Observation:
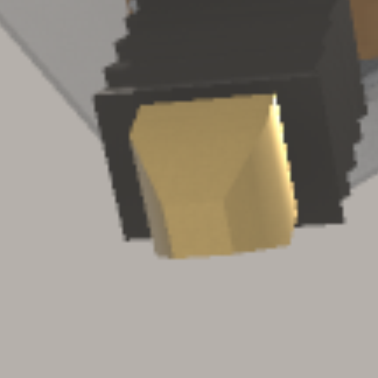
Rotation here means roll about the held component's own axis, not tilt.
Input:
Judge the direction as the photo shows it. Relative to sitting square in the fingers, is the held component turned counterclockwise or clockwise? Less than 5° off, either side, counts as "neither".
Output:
Clockwise
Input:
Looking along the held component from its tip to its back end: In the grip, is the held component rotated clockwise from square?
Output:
Yes
